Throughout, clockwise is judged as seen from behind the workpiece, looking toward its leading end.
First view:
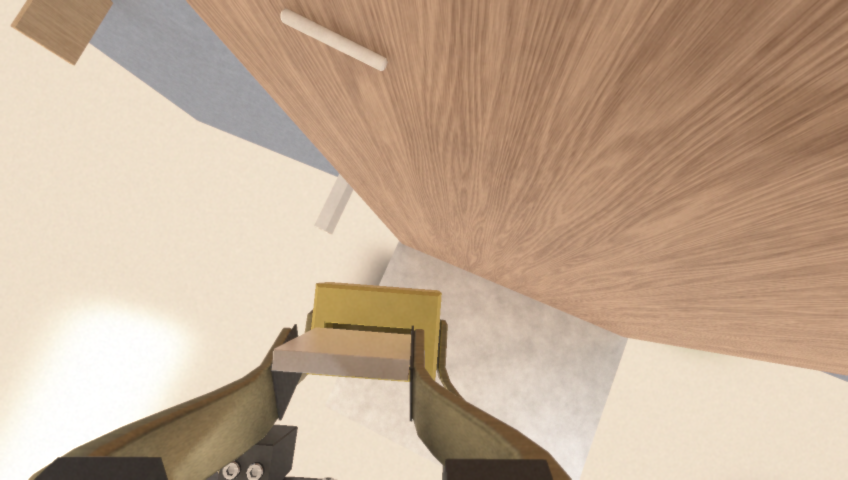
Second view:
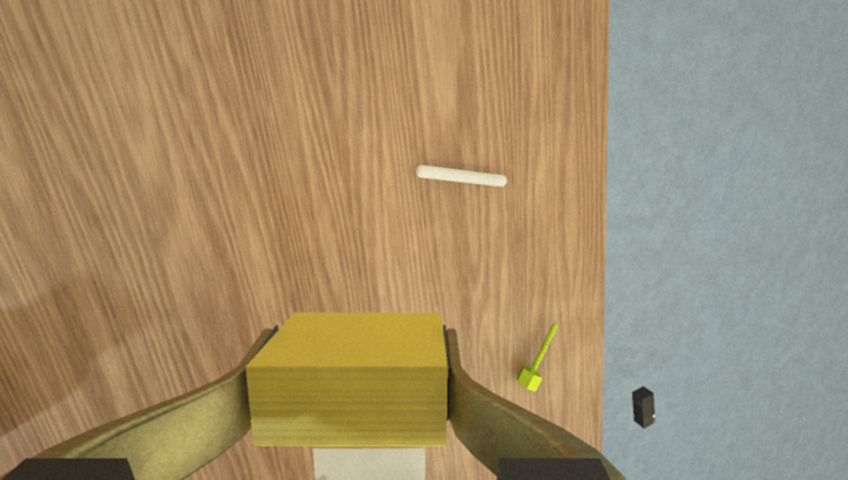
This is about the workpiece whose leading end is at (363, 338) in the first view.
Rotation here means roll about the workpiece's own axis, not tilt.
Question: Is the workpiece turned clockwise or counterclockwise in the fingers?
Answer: clockwise
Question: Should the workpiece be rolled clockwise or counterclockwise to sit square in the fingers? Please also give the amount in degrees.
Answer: counterclockwise, 3.7°
